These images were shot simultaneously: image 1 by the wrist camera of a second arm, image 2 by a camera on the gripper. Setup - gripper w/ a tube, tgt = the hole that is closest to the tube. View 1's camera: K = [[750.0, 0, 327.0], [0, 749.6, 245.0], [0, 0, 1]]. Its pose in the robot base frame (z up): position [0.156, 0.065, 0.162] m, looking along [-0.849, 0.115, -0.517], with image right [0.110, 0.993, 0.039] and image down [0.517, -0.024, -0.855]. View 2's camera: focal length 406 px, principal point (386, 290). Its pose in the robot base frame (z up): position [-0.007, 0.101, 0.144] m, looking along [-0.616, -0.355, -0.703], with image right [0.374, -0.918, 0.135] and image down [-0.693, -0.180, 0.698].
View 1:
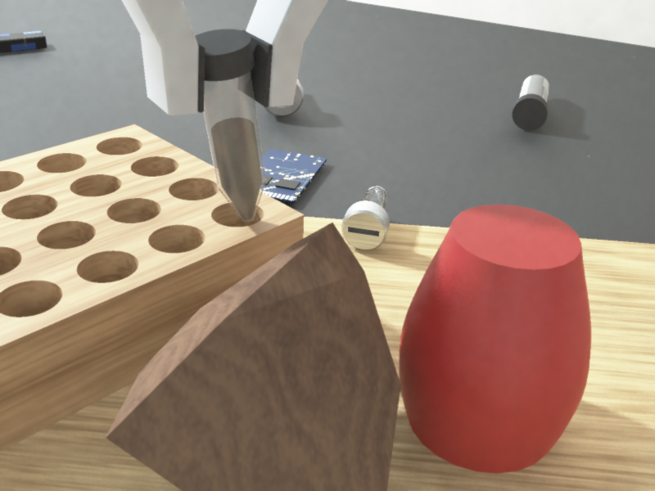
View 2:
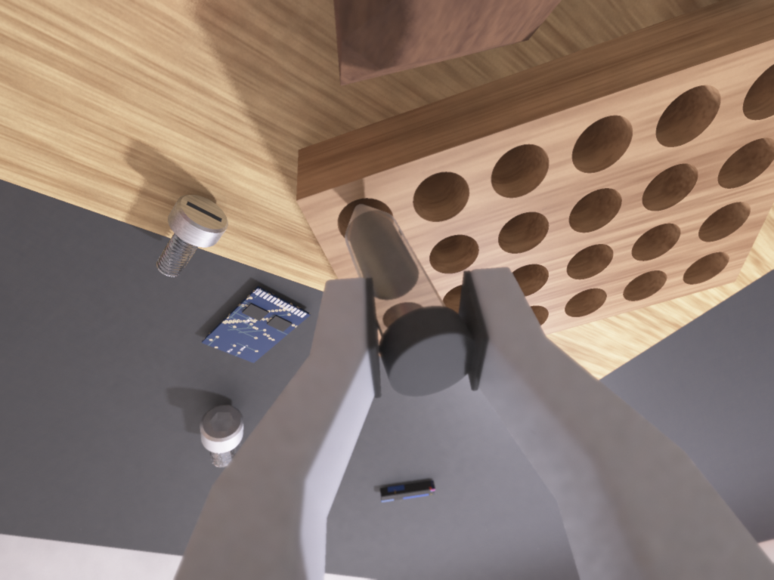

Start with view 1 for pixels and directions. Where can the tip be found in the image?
(247, 218)
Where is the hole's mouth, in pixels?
(237, 214)
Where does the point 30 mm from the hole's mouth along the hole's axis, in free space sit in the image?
(235, 134)
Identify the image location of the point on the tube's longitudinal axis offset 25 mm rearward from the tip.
(237, 156)
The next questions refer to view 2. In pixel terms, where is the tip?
(360, 209)
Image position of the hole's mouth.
(365, 222)
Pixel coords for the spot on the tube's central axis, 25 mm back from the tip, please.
(382, 255)
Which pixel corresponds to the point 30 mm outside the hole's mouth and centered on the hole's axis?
(376, 285)
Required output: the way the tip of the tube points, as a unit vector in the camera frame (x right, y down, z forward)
[-0.28, -0.64, 0.71]
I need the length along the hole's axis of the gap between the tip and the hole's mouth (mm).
0.5
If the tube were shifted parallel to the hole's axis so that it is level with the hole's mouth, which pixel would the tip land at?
(360, 209)
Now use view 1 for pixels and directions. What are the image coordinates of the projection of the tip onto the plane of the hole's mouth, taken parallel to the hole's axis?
(248, 220)
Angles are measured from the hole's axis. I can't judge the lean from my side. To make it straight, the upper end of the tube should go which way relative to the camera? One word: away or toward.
away
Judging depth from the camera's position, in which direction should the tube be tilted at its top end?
Away from the camera's position
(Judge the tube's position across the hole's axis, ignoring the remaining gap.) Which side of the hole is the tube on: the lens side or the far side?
the lens side
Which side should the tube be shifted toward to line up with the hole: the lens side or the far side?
the far side
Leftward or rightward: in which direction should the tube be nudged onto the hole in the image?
Leftward
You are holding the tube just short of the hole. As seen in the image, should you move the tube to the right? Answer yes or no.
No
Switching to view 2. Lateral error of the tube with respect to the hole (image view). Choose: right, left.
Left
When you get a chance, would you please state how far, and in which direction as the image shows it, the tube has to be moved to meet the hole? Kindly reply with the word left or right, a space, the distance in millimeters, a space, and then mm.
right 1.1 mm
